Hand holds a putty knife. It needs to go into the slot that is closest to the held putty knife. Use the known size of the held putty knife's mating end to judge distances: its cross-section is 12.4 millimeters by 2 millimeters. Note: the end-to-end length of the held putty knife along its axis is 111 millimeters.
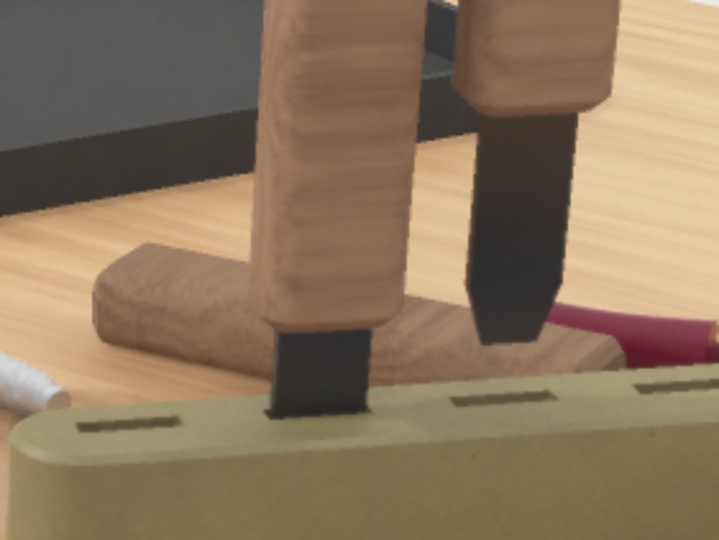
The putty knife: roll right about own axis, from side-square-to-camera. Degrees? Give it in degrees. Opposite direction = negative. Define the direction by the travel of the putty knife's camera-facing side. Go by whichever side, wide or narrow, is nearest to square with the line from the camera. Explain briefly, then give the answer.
Across its bottom, its midline runs from (480, 344) to (535, 340)
Square to the camera, that would run from (479, 340) to (536, 344)
So it's rolled about 22° right
=> 22

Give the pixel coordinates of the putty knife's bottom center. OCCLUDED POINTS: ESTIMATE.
(508, 342)

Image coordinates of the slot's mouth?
(503, 398)

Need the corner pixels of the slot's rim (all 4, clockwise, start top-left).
(447, 397), (549, 390), (558, 400), (456, 407)

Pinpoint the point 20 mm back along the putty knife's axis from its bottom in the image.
(521, 194)

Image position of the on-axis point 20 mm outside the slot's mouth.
(516, 253)

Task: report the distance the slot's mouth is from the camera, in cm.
48.4 cm

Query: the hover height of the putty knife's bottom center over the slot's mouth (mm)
7.8

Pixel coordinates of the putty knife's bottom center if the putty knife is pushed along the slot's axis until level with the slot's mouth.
(502, 398)

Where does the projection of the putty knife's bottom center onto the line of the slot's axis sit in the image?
(508, 342)

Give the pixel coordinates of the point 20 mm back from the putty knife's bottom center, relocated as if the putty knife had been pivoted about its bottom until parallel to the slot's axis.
(521, 194)
